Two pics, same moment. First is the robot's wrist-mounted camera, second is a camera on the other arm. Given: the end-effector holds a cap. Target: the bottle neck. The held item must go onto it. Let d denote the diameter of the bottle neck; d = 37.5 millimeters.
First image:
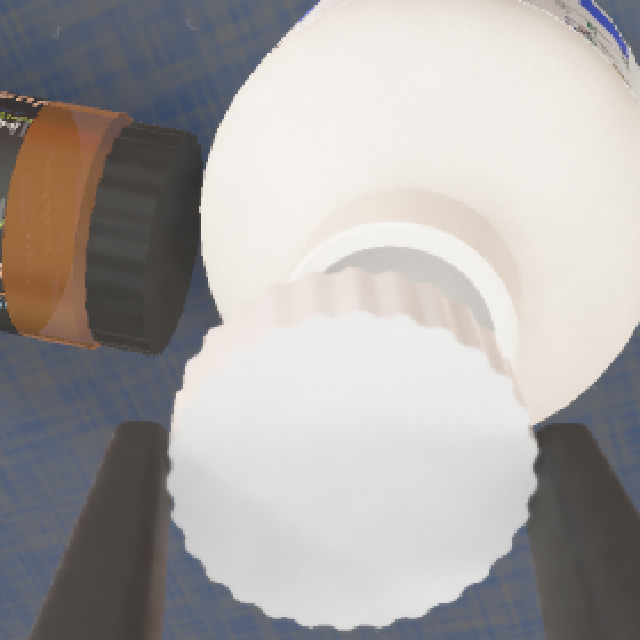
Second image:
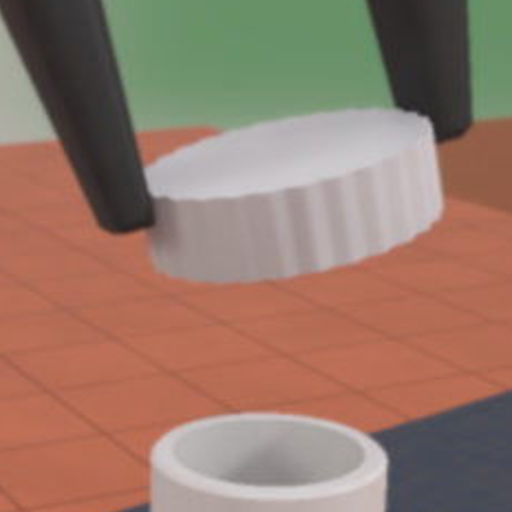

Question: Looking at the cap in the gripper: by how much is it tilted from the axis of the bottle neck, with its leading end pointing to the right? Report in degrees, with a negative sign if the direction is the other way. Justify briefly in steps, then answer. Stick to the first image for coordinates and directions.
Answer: Leading end at (346, 432)
10 mm back along its center line: (350, 473)
If it were straight, that would be at (333, 471)
The difference has a component of 17.1 px to the right
At about 8.36 px/mm, that's 17.1 / 8.36 = 2.0 mm
Its tail end leans asin(2.0 / 10) = 12° that way, so its leading end points to the left
=> -12
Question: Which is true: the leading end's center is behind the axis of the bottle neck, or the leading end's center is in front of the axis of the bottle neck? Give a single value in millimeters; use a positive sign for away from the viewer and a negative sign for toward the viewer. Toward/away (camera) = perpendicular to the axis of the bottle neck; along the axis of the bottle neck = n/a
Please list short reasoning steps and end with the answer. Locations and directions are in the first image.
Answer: The first image: leading end at (346, 432), bottle neck at (393, 344)
The second image: leading end at (294, 231), bottle neck at (268, 450)
Let g be the gap along the axis, d the offset away from the first image's camera, and s the offset to the right in the first image
s ≈ -2.5 mm
In the first image it looks 12.2 mm out along the axis: 0.42 g + 0.91 d + 0.01 s = 12.2
In the second image it looks 33.2 mm out along the axis: 0.94 g + 0.35 d - 0.05 s = 33.2
Solving: g = 36.4 mm, d = -3.4 mm
=> -3.4
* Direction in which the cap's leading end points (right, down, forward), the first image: [0.00, -0.58, 0.82]
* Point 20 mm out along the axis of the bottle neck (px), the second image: (271, 331)
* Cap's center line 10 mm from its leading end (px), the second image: (283, 167)
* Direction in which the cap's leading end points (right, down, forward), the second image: [0.23, 0.91, 0.35]
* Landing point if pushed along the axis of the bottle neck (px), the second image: (287, 458)
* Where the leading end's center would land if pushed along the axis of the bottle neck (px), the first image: (383, 318)
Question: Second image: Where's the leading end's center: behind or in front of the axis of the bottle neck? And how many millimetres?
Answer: In front, 3.1 mm
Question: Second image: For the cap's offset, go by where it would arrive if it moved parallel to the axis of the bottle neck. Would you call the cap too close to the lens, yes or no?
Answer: Yes
